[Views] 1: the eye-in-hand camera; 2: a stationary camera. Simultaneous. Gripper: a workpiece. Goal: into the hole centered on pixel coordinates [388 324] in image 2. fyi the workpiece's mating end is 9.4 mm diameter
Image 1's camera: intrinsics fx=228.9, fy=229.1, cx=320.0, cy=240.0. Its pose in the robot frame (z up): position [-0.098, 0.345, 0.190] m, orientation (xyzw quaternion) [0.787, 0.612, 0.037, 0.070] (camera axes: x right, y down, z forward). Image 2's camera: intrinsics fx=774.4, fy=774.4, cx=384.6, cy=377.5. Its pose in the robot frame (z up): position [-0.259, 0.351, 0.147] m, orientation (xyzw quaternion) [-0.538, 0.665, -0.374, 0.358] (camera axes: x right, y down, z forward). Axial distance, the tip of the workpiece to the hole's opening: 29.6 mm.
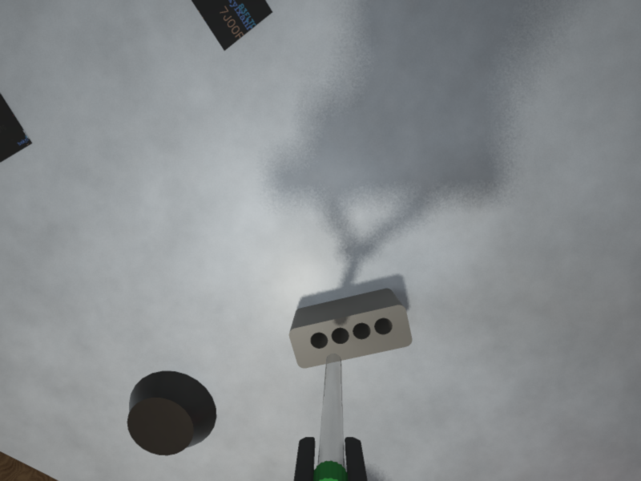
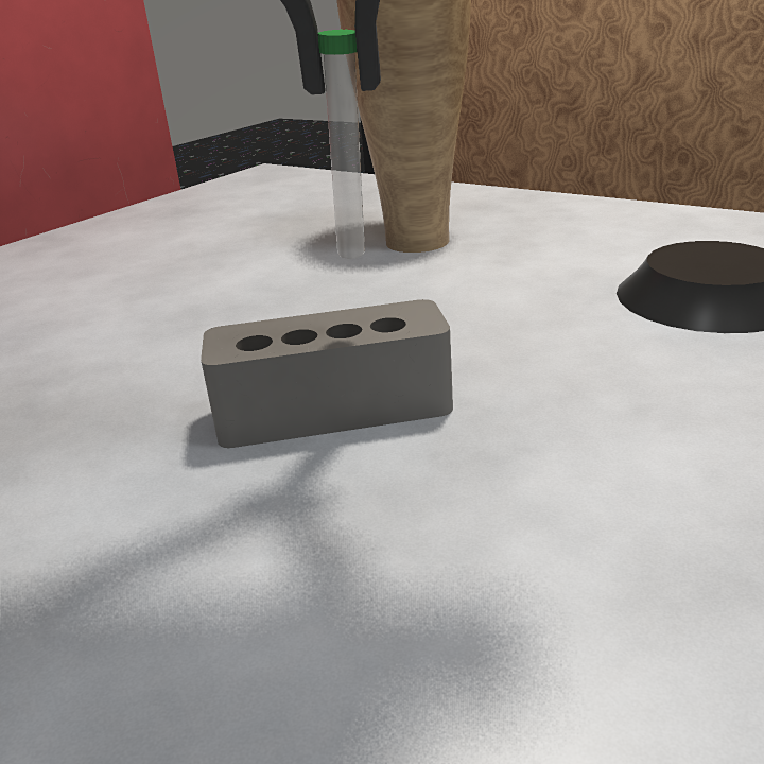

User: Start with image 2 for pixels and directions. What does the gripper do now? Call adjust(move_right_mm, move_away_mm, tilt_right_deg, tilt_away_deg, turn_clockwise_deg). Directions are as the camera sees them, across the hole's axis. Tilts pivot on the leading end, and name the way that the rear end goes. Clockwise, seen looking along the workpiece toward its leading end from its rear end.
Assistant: adjust(10.7, 4.7, -2, 4, 0)
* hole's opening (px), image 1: (319, 340)
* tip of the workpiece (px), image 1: (333, 360)
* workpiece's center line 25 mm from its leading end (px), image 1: (332, 390)
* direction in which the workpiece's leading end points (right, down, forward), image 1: [0.07, -0.08, 0.99]
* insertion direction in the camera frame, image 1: [0.03, -0.16, 0.99]
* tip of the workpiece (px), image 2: (351, 253)
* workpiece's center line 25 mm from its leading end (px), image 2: (346, 181)
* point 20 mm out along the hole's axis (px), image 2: (383, 272)
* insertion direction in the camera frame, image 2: [0.07, 0.88, 0.46]
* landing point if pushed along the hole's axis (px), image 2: (359, 332)
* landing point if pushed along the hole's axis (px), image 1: (332, 333)
